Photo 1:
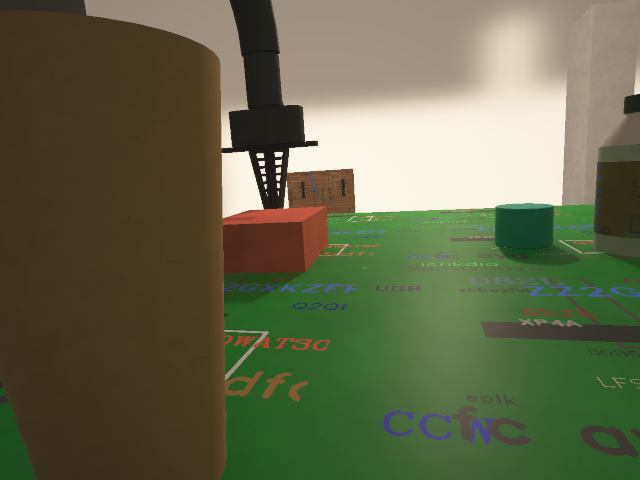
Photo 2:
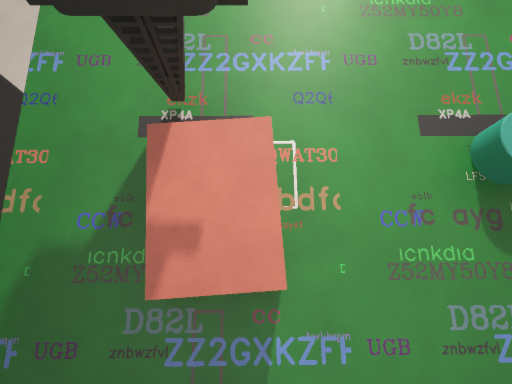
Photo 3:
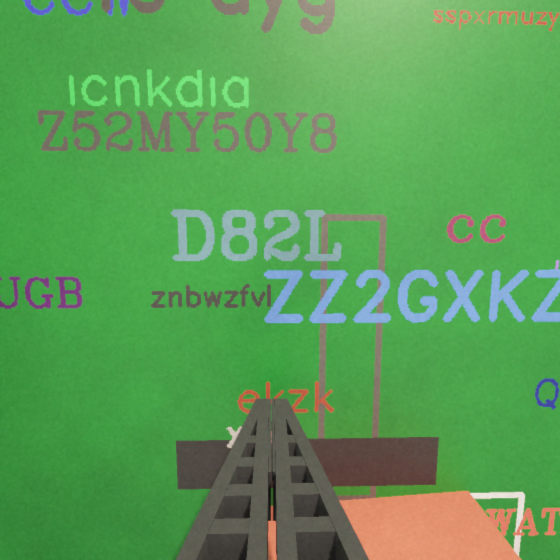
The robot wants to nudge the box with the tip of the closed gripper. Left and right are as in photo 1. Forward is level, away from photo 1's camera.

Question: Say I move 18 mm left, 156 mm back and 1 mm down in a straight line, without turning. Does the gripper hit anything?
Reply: Yes.
